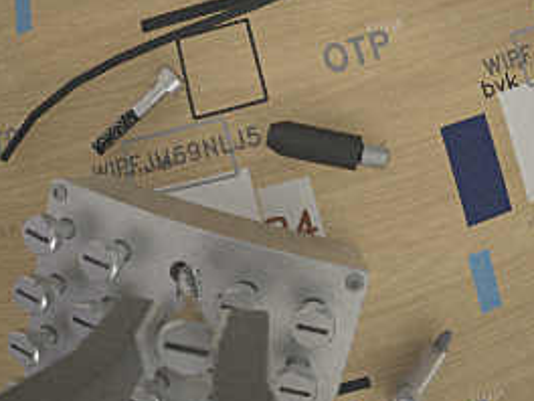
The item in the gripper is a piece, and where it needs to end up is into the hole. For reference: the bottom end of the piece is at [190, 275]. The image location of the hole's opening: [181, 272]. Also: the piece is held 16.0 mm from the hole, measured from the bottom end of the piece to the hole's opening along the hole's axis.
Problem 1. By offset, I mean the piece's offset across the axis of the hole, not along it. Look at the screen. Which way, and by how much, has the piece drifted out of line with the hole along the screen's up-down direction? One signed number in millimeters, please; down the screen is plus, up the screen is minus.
-4 mm
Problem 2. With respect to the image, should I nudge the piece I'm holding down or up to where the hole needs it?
down
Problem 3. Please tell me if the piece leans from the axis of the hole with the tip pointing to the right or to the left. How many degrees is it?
left, 14 degrees
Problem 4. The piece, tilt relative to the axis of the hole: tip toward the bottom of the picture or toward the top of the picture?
up
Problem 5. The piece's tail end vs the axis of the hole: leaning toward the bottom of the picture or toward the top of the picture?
down
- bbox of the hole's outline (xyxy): [169, 261, 192, 283]
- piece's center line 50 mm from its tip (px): [187, 339]
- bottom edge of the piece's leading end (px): [190, 285]
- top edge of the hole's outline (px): [180, 261]
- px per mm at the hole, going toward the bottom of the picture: 2.5
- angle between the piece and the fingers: 18 degrees
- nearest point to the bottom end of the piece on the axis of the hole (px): [168, 283]
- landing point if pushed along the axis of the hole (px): [201, 264]
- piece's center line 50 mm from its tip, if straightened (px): [136, 323]
